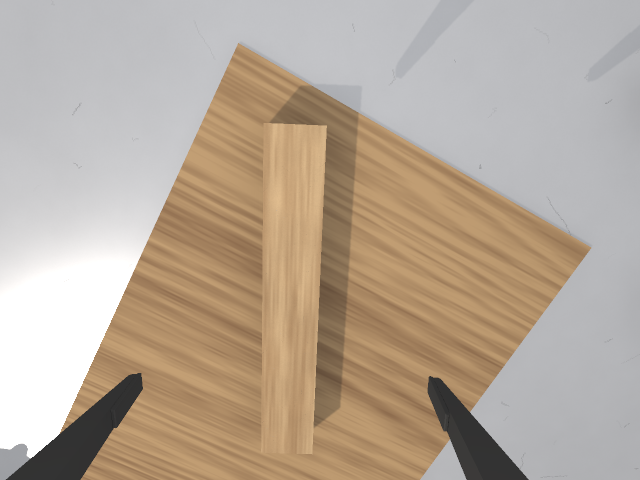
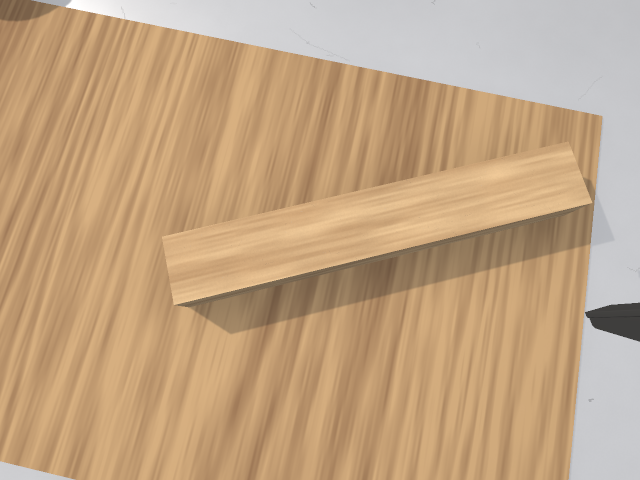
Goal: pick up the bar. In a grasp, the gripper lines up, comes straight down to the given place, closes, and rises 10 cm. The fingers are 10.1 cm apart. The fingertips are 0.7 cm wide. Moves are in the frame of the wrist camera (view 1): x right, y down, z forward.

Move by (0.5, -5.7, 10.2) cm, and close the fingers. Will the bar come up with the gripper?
Yes

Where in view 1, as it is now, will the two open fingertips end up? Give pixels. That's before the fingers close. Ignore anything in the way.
(222, 227) and (392, 230)
